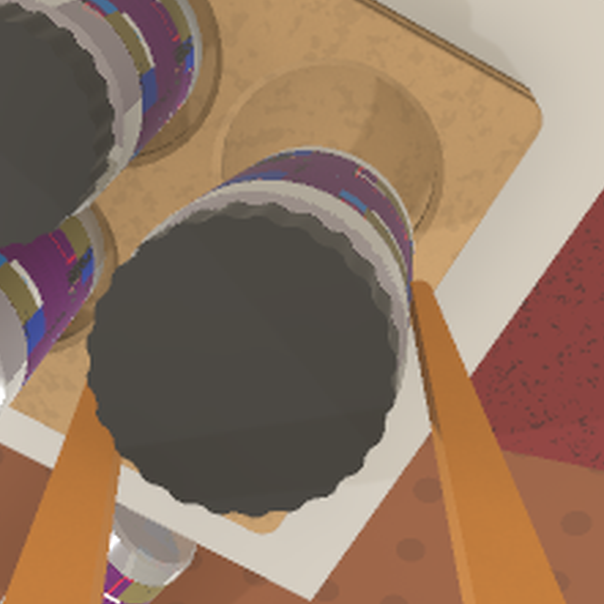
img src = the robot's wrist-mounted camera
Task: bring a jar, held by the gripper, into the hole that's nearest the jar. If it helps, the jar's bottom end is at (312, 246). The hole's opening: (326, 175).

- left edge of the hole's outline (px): (222, 148)
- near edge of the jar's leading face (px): (336, 158)
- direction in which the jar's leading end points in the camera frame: [0.15, -0.24, 0.96]
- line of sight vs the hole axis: 17°
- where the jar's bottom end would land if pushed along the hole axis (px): (325, 197)
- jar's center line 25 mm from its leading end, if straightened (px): (301, 291)

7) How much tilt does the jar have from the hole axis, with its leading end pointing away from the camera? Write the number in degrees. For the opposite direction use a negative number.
9

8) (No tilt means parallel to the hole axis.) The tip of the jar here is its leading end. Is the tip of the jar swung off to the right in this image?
Yes.

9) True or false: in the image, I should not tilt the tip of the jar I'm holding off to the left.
False

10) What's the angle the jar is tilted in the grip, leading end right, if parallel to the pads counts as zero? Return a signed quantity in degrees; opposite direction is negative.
8

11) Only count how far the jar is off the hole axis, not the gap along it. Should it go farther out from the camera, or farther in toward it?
Farther in toward the camera, 5.3 mm.
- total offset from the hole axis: 5.4 mm
